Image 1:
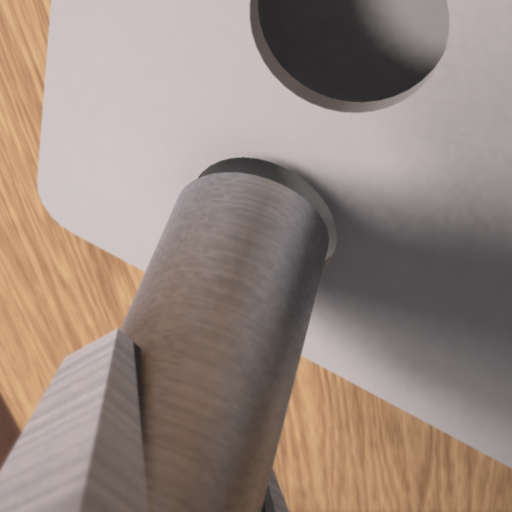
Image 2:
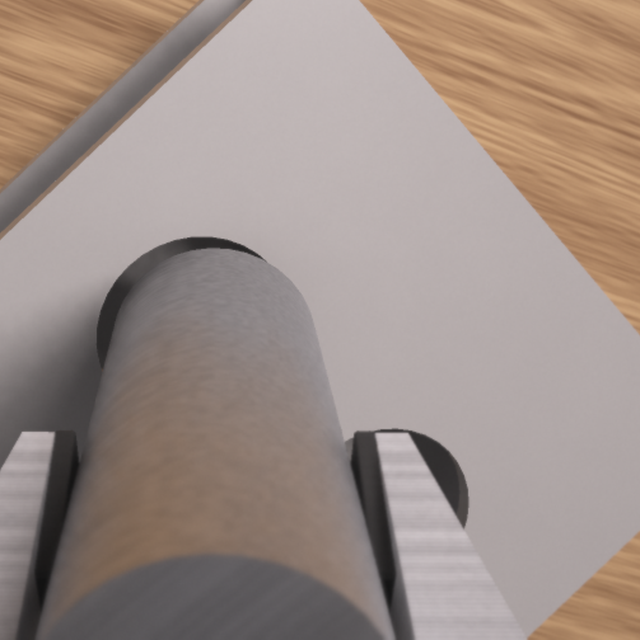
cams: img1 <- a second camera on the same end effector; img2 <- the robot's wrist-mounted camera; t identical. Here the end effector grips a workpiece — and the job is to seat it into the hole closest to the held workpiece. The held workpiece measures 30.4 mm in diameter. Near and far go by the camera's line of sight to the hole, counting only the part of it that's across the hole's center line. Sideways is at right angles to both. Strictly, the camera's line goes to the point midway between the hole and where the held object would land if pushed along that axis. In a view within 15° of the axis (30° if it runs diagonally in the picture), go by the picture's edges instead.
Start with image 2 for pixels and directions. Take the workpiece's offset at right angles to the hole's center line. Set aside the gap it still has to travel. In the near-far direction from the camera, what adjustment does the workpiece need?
Move it nearer the camera.
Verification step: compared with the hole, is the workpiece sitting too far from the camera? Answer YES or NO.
YES
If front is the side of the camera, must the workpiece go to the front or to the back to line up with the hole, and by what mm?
To the front, 1.2 mm.
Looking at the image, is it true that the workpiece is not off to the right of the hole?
No
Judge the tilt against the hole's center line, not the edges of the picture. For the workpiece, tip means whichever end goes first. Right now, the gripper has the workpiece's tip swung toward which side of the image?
Right
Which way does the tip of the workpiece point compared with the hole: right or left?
Right
